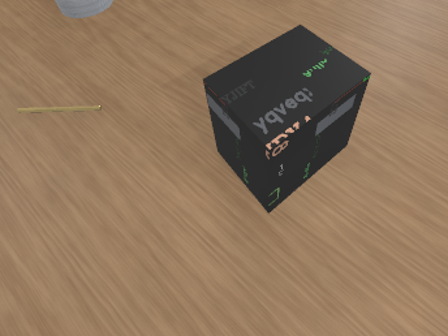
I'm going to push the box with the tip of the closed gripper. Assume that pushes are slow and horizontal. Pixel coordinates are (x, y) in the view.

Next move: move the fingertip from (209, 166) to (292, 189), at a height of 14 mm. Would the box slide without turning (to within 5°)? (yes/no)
no
